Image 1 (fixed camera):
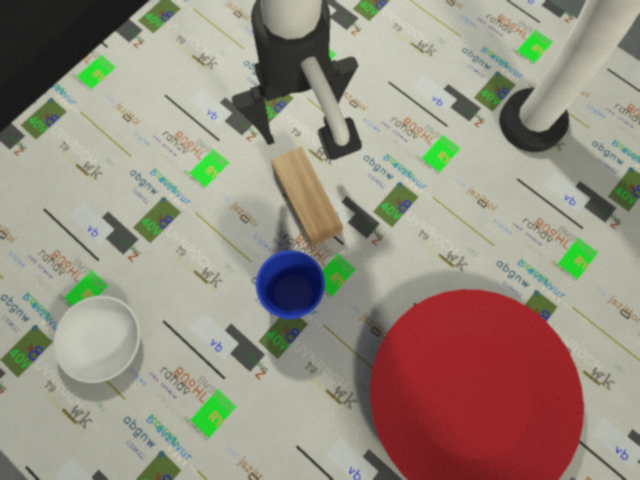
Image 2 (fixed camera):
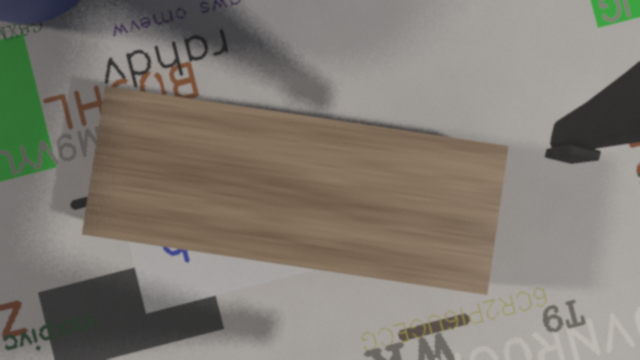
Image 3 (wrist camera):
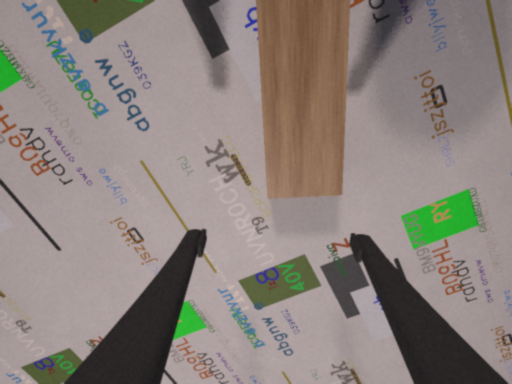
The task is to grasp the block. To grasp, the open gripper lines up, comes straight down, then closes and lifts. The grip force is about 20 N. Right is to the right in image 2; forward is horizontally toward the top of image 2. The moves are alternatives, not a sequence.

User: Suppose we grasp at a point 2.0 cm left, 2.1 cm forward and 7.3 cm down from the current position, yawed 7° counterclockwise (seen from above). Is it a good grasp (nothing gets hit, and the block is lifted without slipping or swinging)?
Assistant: Yes

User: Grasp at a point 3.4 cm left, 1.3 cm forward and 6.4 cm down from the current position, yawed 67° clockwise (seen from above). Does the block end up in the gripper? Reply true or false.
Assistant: false

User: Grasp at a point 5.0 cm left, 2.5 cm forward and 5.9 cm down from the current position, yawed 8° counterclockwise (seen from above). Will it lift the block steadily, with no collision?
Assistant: Yes.

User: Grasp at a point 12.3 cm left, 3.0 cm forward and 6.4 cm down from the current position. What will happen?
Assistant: The fingers miss it, and close on air.

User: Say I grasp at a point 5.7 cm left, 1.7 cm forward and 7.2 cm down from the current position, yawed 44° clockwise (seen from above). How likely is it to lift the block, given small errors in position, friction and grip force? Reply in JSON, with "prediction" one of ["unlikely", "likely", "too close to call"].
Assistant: {"prediction": "unlikely"}

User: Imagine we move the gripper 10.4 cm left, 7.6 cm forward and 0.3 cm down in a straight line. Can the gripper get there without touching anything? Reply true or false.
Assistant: true

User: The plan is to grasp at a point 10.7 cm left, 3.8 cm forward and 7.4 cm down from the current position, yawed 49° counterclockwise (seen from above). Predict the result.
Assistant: A finger hits the cup on the way in.

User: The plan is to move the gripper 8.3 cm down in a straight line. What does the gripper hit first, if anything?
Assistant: The block

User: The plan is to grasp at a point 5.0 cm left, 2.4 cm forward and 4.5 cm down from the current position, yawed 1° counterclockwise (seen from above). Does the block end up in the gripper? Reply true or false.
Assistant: false

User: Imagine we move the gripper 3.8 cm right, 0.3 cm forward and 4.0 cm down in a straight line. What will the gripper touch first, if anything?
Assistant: Nothing

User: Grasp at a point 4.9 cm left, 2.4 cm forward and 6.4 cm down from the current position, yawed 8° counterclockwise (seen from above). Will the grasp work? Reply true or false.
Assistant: true

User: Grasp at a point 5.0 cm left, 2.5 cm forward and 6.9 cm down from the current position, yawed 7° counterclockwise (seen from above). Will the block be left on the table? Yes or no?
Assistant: No

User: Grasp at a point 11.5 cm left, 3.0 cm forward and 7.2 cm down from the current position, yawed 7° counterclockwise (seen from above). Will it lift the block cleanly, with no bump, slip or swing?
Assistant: No.

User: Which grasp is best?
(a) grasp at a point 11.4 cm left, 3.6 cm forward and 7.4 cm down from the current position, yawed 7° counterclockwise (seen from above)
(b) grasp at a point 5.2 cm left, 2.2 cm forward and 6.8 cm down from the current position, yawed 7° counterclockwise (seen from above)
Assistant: (b)
